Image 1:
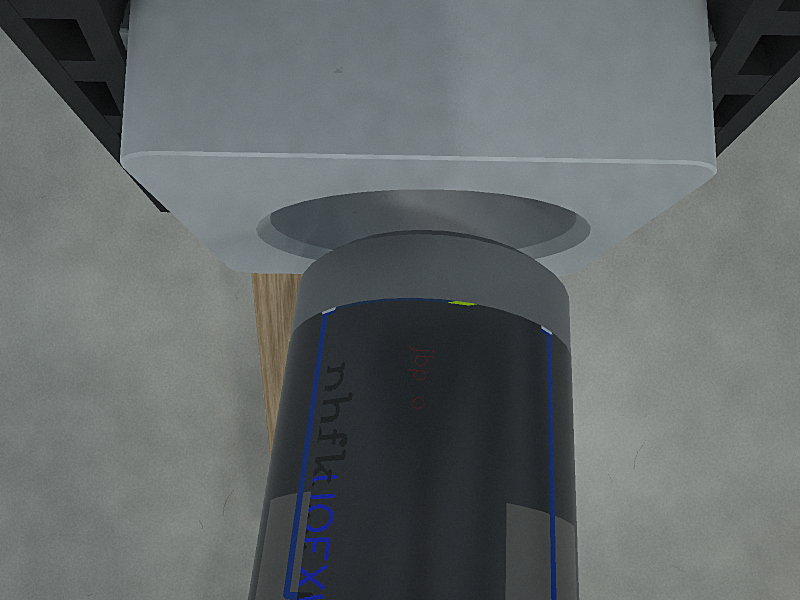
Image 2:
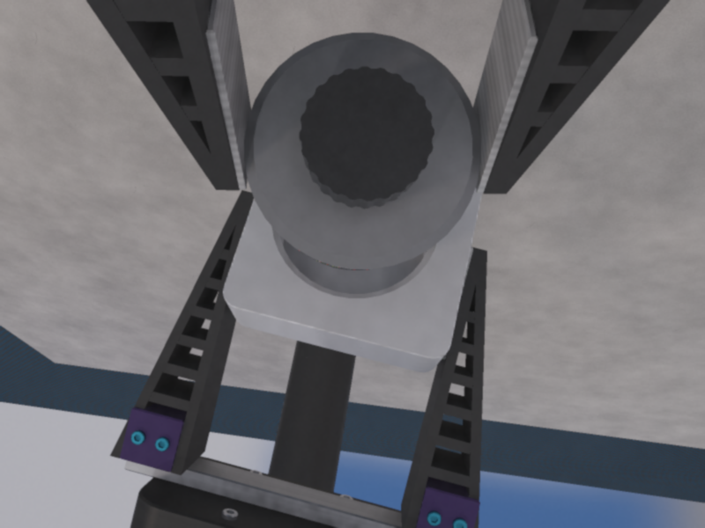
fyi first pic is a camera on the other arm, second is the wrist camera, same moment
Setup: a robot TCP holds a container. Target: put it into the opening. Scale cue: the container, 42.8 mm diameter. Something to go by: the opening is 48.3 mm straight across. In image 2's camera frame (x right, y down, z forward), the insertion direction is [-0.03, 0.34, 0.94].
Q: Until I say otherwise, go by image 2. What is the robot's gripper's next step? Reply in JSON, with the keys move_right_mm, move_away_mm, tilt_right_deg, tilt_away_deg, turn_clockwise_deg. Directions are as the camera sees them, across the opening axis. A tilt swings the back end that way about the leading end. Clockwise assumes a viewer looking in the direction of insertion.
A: {"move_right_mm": 1.5, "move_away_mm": -2.2, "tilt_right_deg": -1, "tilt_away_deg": 19, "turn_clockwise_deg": 0}

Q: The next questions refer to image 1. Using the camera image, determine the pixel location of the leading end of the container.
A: (433, 295)

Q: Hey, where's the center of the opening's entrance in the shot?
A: (422, 238)

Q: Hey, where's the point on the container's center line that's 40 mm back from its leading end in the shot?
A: (416, 555)

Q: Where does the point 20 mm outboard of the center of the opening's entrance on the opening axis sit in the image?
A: (421, 363)

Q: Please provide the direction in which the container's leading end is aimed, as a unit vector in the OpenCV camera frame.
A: [0.08, -0.89, 0.45]

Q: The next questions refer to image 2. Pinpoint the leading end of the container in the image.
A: (352, 198)

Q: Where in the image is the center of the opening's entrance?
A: (356, 217)

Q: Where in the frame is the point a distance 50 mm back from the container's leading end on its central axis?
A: (358, 172)

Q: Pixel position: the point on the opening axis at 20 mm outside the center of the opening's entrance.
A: (358, 189)

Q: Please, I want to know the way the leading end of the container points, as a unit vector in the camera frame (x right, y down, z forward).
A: [-0.03, 0.01, 1.00]

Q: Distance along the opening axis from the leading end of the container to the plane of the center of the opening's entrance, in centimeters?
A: 0.90 cm

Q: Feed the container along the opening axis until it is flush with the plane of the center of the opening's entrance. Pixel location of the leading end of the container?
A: (351, 211)

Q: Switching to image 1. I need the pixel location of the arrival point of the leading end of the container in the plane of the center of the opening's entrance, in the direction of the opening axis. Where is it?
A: (433, 241)
